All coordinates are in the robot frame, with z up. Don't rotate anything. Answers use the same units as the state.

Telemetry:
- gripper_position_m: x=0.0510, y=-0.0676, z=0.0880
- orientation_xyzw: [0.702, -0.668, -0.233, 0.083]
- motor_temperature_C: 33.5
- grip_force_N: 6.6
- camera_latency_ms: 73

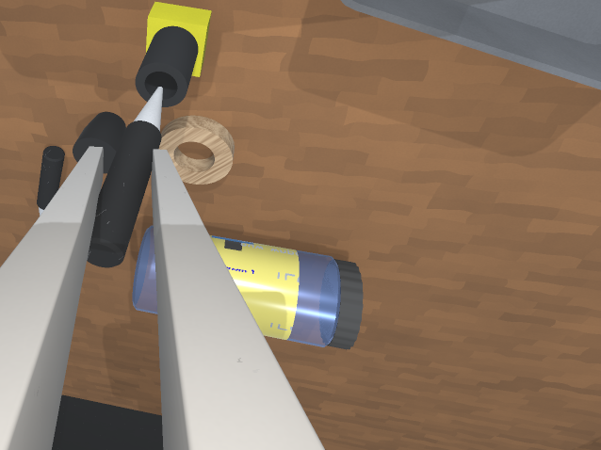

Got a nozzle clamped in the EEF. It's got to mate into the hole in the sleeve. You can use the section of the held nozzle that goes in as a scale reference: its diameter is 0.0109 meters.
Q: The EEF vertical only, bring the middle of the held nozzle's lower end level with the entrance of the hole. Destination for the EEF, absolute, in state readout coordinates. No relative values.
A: x=0.0510, y=-0.0676, z=0.0859
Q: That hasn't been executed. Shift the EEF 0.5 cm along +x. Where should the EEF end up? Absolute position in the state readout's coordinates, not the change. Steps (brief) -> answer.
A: Now at x=0.0510, y=-0.0676, z=0.0880
Move by x=0.0050, y=0.0000, z=0.0000
x: 0.0510 + 0.0050 = 0.0560
y: -0.0676 + 0.0000 = -0.0676
z: 0.0880 + 0.0000 = 0.0880
=> x=0.0560, y=-0.0676, z=0.0880
